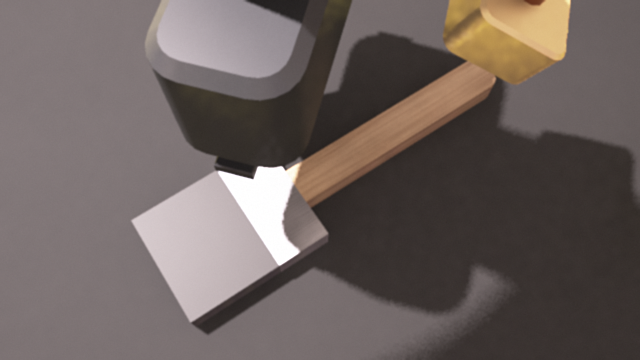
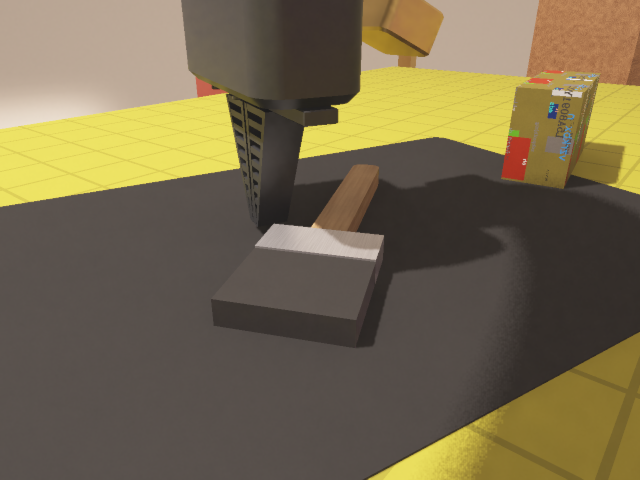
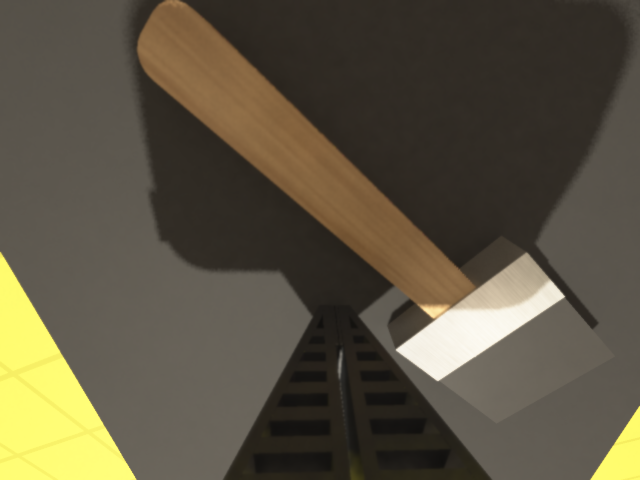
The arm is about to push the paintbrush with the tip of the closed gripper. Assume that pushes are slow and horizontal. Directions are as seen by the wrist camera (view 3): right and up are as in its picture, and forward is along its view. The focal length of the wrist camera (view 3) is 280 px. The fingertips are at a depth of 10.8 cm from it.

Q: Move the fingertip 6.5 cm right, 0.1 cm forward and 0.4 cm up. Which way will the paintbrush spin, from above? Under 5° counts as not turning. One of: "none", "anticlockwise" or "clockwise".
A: anticlockwise
